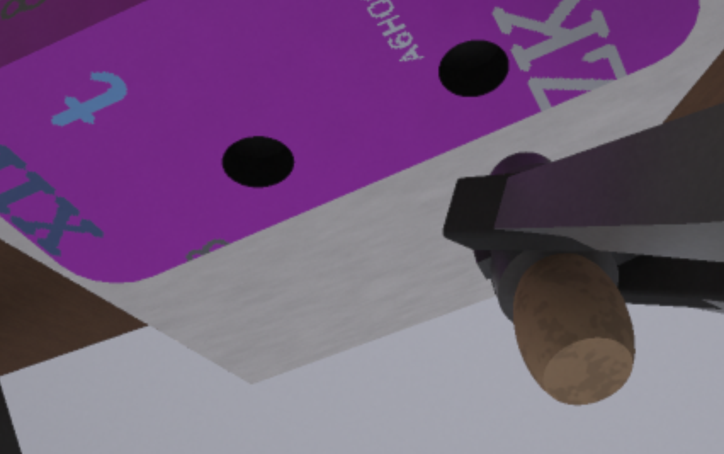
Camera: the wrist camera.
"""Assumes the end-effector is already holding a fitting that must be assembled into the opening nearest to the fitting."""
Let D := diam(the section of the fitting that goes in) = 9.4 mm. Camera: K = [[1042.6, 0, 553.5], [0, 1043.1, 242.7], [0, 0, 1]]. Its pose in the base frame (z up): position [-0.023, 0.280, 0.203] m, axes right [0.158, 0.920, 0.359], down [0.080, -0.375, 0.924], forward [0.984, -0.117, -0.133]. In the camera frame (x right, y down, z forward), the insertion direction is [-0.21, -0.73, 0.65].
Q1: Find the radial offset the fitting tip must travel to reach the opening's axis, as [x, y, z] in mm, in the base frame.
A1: [-0.5, -2.3, -0.3]

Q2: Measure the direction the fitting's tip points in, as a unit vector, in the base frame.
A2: [0.68, -0.06, -0.73]

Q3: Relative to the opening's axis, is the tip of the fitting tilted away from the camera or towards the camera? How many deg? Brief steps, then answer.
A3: If it were straight, the fitting would be seen about 46° from end-on
It's seen about 36° from end-on
Its back end leans 46 - 36 = 10° towards the camera, so its tip points away from the camera
Final answer: Away, 10°

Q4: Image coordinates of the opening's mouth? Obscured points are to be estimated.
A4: (474, 69)

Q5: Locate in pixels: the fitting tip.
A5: (522, 181)

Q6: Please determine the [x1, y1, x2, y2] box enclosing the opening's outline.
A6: [438, 39, 509, 97]

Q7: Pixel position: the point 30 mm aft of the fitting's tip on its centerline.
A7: (576, 338)

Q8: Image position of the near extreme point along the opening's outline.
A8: (466, 41)

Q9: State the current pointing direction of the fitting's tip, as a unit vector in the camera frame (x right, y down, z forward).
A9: [-0.21, -0.60, 0.77]

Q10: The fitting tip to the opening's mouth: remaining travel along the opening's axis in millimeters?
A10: 23.9 mm

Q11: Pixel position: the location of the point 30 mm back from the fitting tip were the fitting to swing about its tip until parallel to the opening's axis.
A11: (575, 371)

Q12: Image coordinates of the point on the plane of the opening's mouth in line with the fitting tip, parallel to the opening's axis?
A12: (489, 65)

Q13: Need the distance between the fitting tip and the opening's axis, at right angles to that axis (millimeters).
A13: 2.3 mm
